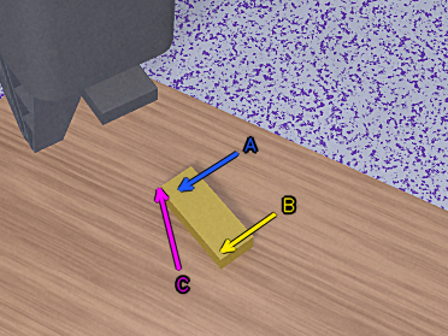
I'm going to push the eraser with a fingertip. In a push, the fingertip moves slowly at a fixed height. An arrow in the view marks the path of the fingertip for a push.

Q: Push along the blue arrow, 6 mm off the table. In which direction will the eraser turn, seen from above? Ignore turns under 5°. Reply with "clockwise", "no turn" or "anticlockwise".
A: anticlockwise

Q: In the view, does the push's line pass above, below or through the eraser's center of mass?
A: Above it

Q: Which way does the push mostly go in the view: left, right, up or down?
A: left

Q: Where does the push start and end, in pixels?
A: From [236, 153] to [180, 188]
